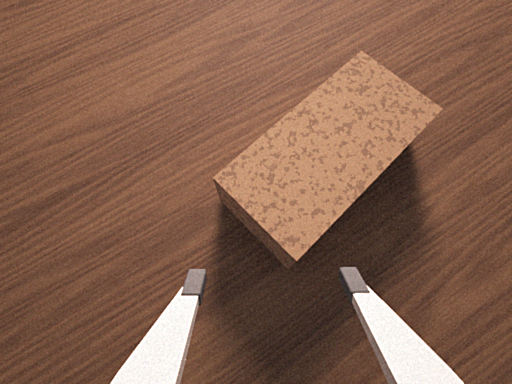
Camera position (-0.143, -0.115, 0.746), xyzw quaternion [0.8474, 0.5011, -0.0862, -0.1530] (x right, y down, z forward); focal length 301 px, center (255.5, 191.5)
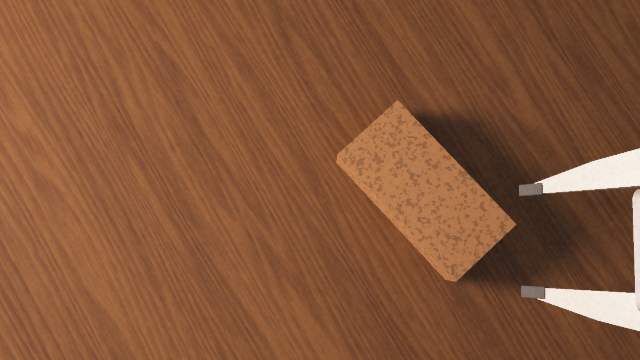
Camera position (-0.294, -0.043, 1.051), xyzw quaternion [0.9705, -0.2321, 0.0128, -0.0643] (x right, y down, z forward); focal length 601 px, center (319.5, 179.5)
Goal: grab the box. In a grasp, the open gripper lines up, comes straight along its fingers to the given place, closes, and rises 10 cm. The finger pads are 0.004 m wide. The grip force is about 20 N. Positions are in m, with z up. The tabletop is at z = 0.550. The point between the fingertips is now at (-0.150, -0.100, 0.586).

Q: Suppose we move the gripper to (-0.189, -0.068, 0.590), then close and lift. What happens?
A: A finger hits the box on the way in.

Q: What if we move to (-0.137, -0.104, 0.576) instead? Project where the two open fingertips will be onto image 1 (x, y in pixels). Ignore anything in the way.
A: (212, 303) and (341, 302)

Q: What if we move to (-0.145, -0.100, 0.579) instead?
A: (212, 284) and (340, 282)
